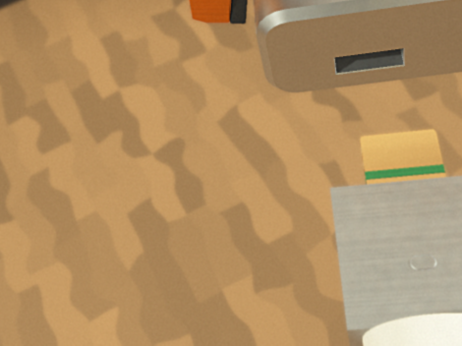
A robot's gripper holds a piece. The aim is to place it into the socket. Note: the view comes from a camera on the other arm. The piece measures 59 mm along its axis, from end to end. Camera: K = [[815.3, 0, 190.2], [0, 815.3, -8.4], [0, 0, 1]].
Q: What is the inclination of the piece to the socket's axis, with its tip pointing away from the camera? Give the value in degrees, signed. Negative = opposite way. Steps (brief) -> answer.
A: If it were straight, the piece would be seen about 58° from end-on
It's seen about 62° from end-on
Its back end leans 62 - 58 = 4° further from the camera, so its tip points nearer to the camera
So: -4
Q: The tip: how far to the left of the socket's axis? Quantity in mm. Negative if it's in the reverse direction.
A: -1.2
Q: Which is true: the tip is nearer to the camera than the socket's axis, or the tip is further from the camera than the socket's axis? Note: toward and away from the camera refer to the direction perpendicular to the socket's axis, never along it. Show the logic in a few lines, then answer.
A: Tip at (397, 138), socket at (369, 61)
Gap along the axis ≈ 12.7 mm
Pushed straight in, it lands at (376, 45)
Its miss has a component of 14.6 px nearer to the camera
Scale that way ≈ 5.28 px/mm
Offset = 14.6 / 5.28 = 2.8 mm
So: Nearer
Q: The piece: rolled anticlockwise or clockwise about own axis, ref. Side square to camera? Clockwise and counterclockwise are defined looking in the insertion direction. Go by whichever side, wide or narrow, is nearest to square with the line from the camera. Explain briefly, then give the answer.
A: Across its tip, its midline runs from (359, 142) to (435, 135)
Square to the camera, that would run from (360, 144) to (435, 133)
So it's rolled about 5° clockwise
So: Clockwise
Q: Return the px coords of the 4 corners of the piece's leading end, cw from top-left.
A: (359, 135), (435, 128), (434, 141), (360, 149)
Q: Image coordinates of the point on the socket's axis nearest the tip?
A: (388, 154)
